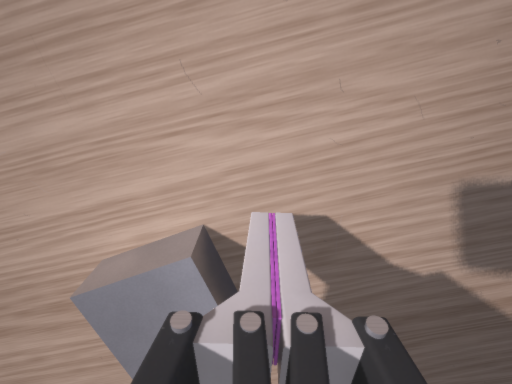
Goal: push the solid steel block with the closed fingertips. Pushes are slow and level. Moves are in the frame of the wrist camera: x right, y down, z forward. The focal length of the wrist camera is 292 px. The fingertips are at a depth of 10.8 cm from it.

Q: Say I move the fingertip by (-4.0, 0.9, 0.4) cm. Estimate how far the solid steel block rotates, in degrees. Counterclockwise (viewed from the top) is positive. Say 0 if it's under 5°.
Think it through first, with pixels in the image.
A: The push goes from (270, 234) to (164, 256).
In the image, it goes mostly left.
The center of mass is at (168, 302). Projected to the push's height, it's at (164, 311).
The push's line passes above the center of mass.
Pushing left, above the center of mass, turns it counterclockwise.
Answer: 30
